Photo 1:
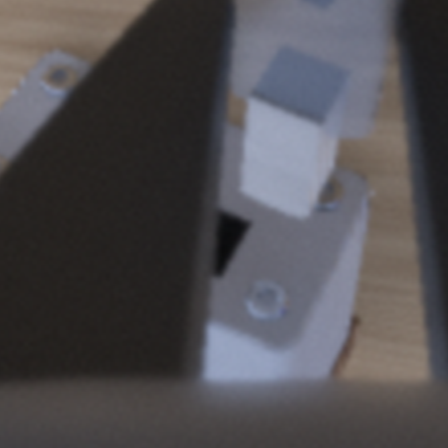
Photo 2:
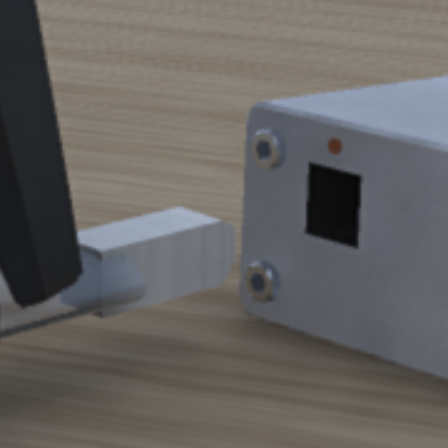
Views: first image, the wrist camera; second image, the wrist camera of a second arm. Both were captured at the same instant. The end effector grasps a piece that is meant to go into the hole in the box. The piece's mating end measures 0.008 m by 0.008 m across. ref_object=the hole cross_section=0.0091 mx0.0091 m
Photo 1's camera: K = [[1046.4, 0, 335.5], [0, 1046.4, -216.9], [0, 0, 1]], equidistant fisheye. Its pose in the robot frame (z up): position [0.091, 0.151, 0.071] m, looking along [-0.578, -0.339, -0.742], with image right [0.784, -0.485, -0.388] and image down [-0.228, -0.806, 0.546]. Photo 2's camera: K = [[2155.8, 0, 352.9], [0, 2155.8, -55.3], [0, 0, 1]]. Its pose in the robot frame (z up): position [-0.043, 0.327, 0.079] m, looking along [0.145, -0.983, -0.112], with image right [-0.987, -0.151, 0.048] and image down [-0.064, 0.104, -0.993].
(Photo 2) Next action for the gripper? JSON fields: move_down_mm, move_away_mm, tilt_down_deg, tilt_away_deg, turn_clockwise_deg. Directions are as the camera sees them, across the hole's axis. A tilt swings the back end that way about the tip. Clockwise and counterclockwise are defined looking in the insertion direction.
{"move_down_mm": -1.6, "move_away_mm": -9.8, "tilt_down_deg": -3, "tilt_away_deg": -3, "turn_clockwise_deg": 0}
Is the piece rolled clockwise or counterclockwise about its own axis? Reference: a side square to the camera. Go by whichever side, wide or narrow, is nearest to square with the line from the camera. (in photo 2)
clockwise
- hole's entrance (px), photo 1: (204, 236)
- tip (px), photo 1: (285, 195)
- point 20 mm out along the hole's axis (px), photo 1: (196, 153)
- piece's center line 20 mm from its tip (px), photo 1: (299, 93)
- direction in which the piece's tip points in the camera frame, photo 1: [-0.11, 0.81, 0.57]
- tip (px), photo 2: (223, 239)
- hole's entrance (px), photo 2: (333, 204)
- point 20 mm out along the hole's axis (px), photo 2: (211, 228)
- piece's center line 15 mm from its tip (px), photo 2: (126, 264)
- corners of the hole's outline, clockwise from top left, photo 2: (308, 161), (361, 175), (358, 249), (305, 233)
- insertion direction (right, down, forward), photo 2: [0.69, -0.05, 0.72]
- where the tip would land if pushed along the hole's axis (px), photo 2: (281, 228)
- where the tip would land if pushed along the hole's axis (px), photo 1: (284, 233)
